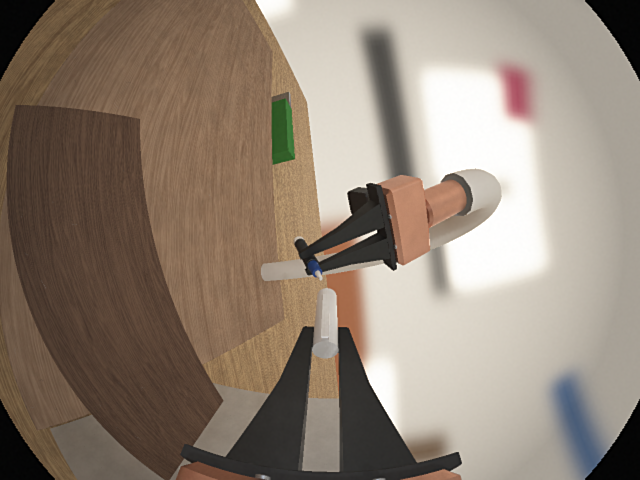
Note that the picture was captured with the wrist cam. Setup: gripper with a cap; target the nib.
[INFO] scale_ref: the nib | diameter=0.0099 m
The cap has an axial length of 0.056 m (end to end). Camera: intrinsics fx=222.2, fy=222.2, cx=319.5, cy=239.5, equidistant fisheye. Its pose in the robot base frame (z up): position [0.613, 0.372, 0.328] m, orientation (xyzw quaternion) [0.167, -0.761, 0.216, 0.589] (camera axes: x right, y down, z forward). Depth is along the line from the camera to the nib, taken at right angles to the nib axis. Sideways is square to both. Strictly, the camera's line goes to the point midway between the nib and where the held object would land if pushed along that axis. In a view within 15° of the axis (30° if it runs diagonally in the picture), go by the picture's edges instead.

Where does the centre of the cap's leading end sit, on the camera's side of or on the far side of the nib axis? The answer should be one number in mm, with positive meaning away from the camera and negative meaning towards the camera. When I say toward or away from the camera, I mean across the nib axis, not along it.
+3

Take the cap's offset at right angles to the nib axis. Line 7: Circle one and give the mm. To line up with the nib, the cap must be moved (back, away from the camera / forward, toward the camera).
Forward, toward the camera, 3 mm

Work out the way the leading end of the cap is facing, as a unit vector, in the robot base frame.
[-0.62, -0.77, -0.12]

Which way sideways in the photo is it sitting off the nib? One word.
left

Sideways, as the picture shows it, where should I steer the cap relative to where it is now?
Further right

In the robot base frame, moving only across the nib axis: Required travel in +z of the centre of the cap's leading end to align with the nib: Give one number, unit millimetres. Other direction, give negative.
+2

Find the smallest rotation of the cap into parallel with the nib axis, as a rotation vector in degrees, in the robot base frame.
[14, -12, 5]

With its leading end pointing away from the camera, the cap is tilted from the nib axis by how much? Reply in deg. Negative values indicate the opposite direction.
+10

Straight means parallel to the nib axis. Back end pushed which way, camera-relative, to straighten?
Away from the camera.

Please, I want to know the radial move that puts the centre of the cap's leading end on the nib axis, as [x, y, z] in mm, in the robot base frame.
[2.7, -2.9, 2.0]
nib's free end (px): [320, 278]
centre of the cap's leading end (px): [326, 296]
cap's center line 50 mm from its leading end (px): [325, 343]
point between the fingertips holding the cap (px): [325, 328]
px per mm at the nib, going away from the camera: 1.0
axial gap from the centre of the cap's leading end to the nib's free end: 19 mm
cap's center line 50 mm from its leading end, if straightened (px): [353, 341]
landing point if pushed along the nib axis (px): [319, 283]
